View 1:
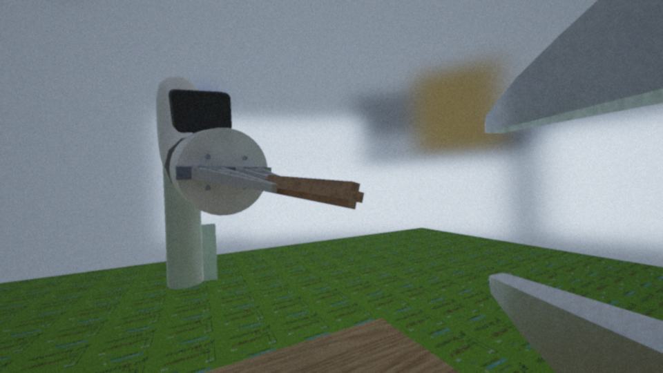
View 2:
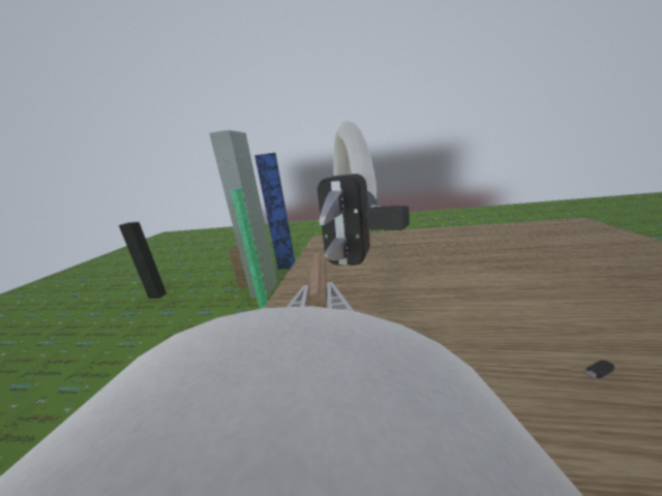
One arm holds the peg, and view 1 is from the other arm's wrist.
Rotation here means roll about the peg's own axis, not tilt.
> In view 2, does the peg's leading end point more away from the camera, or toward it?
away
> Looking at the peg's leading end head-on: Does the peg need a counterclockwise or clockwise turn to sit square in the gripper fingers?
counterclockwise
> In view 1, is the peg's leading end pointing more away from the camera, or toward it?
toward
